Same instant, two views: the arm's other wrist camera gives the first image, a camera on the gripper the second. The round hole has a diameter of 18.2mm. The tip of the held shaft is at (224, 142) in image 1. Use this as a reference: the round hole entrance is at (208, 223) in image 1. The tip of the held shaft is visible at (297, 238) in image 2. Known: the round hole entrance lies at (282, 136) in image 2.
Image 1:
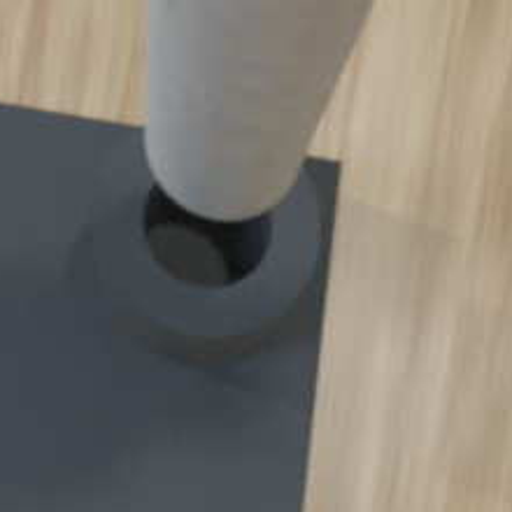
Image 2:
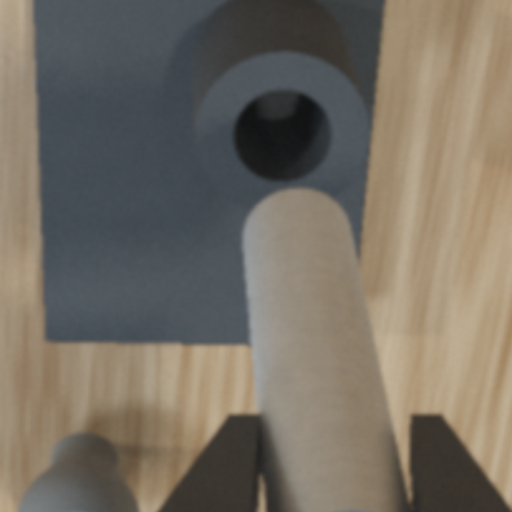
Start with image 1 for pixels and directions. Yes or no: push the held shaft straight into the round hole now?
Yes. It's lined up and straight, so slide it straight in.
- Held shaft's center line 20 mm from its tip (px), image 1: (236, 86)
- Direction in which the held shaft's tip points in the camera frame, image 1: [-0.21, -0.03, 0.98]
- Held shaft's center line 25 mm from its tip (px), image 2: (308, 316)
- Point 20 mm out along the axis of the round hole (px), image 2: (290, 182)
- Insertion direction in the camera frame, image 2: [-0.09, -0.56, 0.83]
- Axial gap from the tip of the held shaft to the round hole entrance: 41 mm
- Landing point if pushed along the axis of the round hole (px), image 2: (280, 135)
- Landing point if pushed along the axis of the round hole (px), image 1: (206, 221)
